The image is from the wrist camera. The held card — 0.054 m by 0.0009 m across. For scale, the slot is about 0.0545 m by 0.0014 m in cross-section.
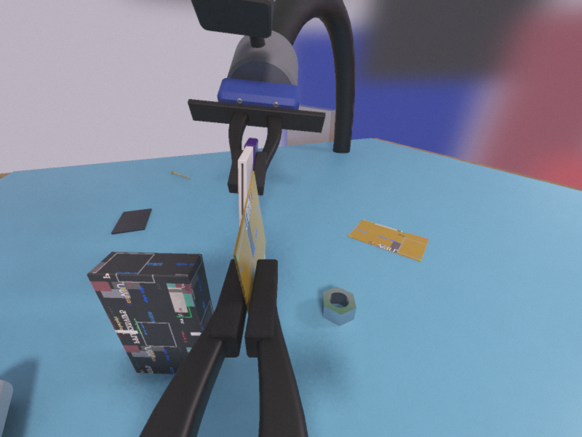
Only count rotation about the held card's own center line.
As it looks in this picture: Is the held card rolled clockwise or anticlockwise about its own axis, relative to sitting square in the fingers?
Anticlockwise
